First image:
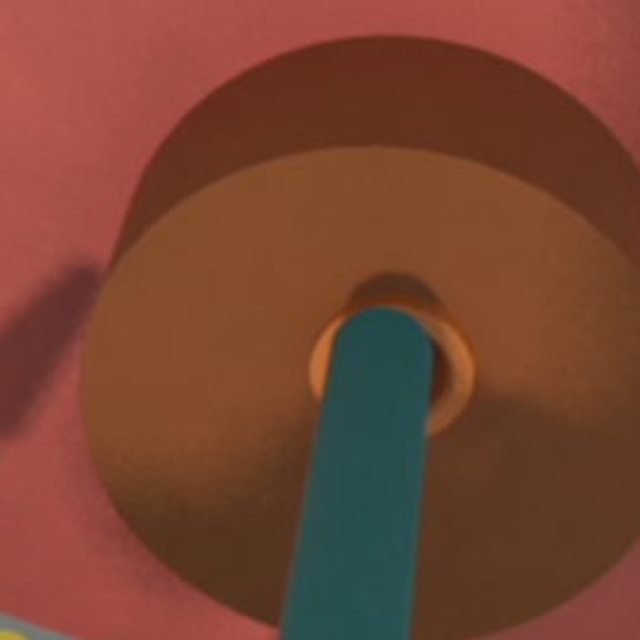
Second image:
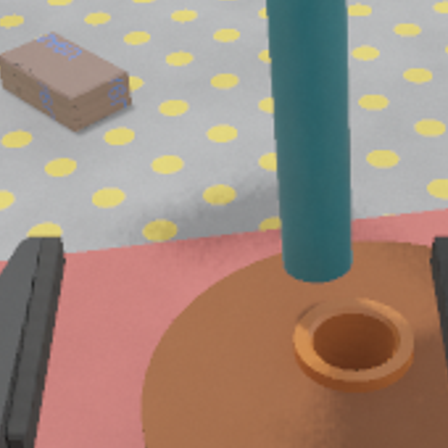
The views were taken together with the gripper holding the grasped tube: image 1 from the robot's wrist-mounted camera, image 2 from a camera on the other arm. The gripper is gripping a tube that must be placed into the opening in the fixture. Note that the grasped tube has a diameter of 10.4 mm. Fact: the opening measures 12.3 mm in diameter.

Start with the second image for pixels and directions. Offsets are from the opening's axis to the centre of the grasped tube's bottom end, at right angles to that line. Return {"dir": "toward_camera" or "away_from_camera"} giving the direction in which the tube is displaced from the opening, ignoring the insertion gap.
{"dir": "away_from_camera"}
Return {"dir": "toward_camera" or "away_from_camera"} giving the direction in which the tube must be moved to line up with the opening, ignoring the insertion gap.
{"dir": "toward_camera"}
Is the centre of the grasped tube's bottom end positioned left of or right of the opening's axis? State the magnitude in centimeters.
left, 0.6 cm
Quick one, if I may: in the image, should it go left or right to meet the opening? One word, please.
right
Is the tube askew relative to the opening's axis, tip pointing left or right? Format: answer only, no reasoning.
right
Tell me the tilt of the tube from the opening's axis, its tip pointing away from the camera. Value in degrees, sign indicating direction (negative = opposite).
-3
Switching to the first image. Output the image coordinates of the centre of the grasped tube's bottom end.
[380, 352]
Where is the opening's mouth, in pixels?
[391, 375]
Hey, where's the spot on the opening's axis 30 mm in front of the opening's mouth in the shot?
[371, 551]
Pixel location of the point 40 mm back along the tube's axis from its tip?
[349, 588]
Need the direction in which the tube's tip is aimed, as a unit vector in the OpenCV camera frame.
[0.09, -0.64, 0.77]
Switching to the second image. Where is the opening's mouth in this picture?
[353, 337]
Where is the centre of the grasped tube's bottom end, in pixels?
[317, 261]
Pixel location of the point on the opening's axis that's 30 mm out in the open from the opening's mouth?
[358, 171]
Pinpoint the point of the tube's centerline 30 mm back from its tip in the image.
[309, 80]
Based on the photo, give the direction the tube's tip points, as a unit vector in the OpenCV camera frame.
[0.07, 0.83, 0.55]
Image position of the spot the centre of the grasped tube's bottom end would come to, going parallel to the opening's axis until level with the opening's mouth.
[317, 306]
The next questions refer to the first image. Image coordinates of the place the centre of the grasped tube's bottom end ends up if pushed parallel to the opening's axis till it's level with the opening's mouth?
[386, 305]
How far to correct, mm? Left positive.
-1 mm
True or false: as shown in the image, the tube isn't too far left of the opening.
False
